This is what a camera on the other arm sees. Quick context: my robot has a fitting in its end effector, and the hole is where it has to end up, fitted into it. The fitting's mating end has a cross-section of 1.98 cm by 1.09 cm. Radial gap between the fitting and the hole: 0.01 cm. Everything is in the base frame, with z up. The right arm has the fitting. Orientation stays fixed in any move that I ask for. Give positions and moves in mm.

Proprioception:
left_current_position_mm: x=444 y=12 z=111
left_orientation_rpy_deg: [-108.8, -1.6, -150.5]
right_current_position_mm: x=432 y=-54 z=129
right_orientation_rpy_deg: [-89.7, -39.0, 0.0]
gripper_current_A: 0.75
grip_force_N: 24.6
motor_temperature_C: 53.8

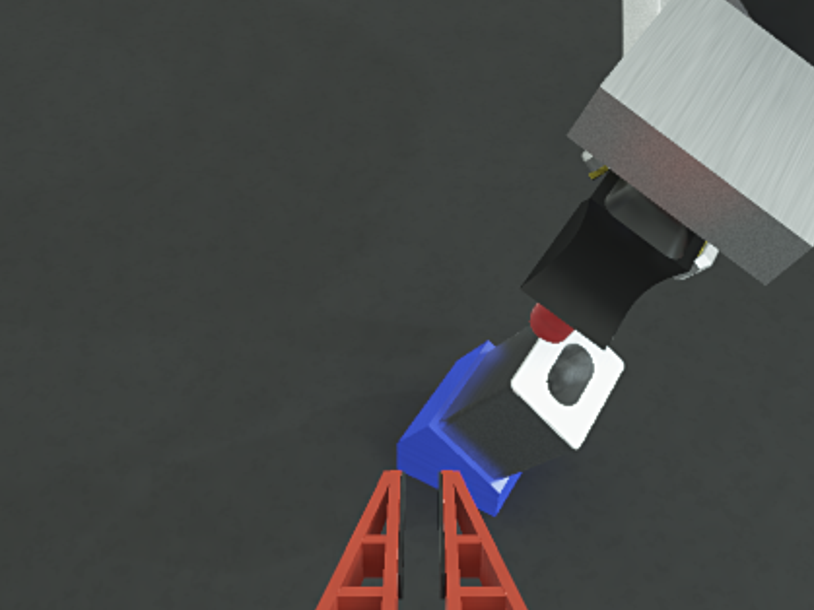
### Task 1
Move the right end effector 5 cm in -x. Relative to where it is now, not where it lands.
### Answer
x=-50 y=0 z=0
